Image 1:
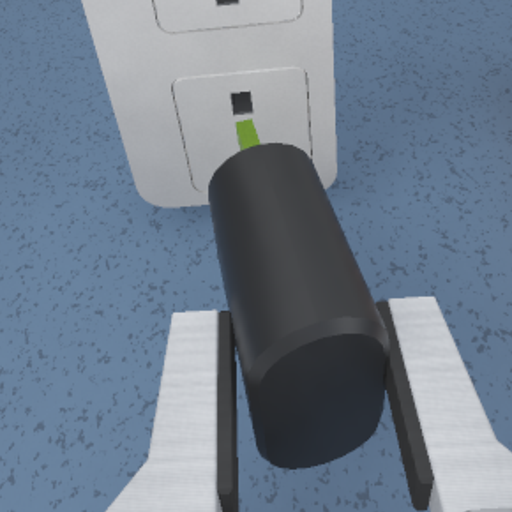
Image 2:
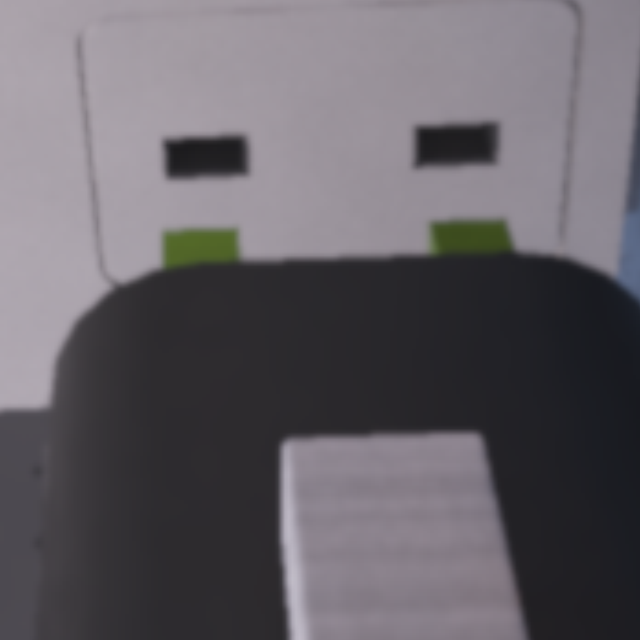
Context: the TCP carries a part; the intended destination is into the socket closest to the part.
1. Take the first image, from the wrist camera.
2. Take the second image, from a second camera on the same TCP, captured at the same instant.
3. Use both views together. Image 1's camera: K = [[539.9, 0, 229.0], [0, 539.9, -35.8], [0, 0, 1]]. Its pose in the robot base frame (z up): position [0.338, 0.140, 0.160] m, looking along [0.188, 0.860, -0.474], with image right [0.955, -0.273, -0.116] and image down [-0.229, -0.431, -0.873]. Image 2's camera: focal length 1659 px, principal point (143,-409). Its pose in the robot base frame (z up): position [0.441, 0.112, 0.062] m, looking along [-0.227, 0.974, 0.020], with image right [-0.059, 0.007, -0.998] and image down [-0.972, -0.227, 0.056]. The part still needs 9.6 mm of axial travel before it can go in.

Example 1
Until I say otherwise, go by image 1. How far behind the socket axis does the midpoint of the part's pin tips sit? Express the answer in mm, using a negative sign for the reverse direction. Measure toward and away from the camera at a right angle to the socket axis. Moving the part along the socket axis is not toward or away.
-0.9
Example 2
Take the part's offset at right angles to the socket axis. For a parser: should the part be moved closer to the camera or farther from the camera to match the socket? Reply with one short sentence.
It should be moved farther from the camera.
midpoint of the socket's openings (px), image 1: (246,134)
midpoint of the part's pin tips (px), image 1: (247,160)
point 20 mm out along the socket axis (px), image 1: (249,198)
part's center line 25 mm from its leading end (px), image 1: (275,252)
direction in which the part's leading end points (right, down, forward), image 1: [-0.21, -0.45, 0.87]
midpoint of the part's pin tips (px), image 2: (333,240)
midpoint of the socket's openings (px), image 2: (331,151)
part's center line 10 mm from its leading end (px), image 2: (347,326)
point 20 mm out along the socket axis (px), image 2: (359,351)
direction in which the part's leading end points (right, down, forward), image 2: [0.00, -0.29, 0.96]
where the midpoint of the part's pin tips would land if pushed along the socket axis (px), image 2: (321,150)
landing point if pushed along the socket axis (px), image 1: (246,131)
